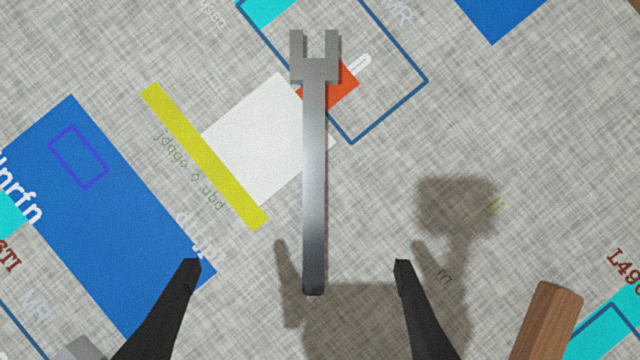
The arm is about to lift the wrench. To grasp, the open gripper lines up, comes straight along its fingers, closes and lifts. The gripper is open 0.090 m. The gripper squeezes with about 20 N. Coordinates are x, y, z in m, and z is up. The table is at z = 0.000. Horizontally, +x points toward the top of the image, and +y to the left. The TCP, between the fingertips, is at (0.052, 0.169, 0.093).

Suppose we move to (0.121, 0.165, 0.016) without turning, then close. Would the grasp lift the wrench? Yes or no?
No

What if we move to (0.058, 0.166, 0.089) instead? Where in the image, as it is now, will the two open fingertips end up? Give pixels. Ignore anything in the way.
(210, 249) and (399, 250)

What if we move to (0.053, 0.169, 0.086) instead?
(205, 257) and (390, 258)

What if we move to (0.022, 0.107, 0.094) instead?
(334, 329) and (530, 330)

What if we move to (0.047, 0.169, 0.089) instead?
(202, 271) and (392, 272)
